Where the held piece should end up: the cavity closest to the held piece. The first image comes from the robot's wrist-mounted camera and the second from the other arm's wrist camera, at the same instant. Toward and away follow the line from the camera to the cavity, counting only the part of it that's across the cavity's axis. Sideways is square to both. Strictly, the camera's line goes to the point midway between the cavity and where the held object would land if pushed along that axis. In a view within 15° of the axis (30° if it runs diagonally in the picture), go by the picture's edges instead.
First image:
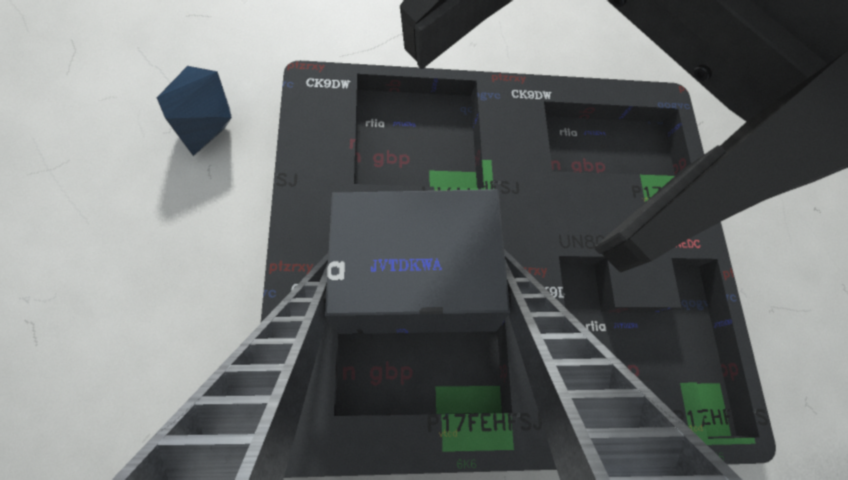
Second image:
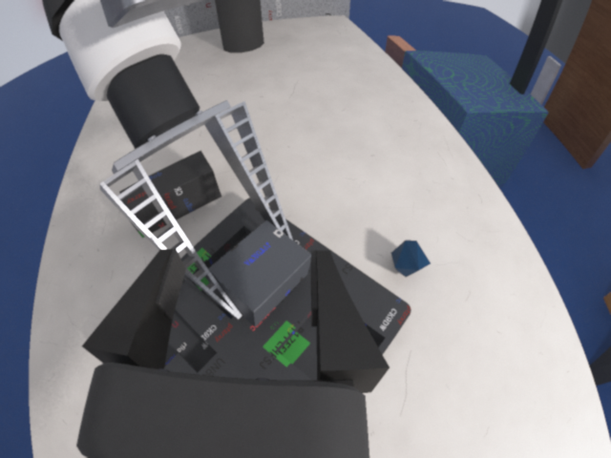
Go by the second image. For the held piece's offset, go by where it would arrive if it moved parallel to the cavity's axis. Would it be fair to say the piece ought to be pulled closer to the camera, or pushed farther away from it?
pushed
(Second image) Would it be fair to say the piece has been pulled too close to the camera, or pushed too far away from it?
pulled
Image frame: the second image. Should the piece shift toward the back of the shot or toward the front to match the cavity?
Toward the back
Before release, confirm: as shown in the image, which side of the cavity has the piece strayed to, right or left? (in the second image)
Right
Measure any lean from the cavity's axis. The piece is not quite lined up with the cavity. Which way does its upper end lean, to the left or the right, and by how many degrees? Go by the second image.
To the right, 8°
